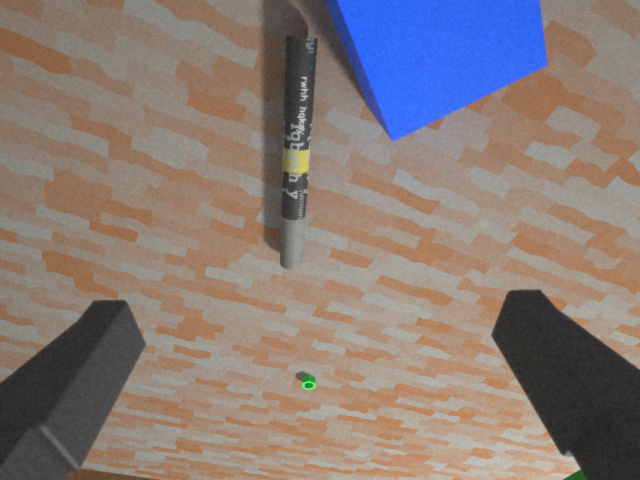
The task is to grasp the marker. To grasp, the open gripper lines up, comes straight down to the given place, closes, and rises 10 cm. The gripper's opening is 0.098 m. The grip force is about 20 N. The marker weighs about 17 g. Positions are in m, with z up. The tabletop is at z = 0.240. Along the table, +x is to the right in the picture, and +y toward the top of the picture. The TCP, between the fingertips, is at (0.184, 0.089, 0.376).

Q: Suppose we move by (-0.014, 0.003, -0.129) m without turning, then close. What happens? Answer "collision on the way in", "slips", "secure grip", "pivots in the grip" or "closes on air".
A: secure grip
